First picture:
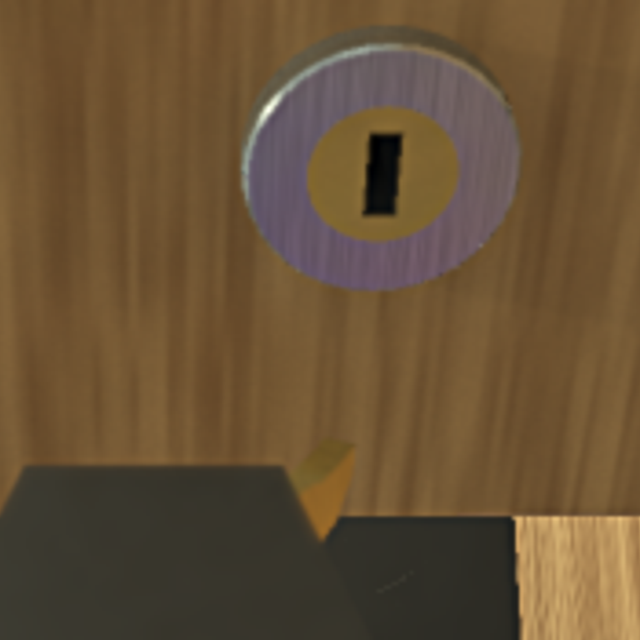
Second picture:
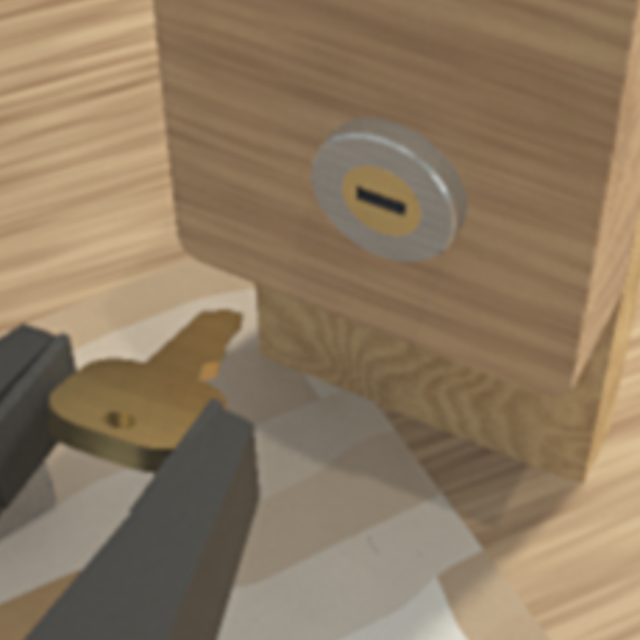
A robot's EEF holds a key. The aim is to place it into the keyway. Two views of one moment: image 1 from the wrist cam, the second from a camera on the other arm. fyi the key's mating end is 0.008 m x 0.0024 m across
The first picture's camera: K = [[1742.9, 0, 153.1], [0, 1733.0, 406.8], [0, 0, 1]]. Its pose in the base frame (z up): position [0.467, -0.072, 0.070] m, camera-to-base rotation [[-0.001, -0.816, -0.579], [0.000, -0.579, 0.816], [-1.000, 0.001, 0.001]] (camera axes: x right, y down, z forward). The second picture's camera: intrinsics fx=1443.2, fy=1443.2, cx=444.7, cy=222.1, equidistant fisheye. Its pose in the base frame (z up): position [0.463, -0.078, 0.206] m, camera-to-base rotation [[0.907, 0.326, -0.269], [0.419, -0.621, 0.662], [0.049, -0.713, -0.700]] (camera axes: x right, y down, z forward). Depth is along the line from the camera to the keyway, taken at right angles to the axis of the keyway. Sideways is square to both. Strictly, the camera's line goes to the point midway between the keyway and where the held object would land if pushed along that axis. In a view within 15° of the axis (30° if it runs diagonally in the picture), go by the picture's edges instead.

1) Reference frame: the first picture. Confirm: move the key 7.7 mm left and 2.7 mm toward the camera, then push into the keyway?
No. That move goes the wrong way. Tilt the key's back end 23 deg right and 14 deg away from the camera, pivoting on its tip. Shift the key 7.7 mm right and 2.7 mm toward the camera. Then push it straight in.
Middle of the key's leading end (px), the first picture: (339, 454)
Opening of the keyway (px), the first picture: (382, 175)
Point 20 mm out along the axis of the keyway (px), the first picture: (408, 288)
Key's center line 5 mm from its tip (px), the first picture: (315, 483)
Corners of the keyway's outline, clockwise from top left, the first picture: (368, 133), (403, 133), (395, 216), (362, 216)
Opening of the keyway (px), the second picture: (381, 201)
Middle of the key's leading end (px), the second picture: (234, 319)
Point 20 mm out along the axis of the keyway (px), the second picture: (320, 283)
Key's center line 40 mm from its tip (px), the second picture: (111, 439)
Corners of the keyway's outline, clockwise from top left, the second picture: (356, 185), (406, 202), (405, 217), (356, 199)
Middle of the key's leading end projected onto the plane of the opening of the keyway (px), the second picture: (357, 160)
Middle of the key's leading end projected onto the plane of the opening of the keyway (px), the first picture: (304, 216)
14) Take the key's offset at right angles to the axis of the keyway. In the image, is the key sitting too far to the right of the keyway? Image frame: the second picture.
No
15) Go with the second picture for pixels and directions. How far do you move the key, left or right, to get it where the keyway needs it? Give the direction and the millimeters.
6.9 mm right
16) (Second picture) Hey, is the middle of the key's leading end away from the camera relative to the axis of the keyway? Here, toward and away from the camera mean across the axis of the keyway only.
No
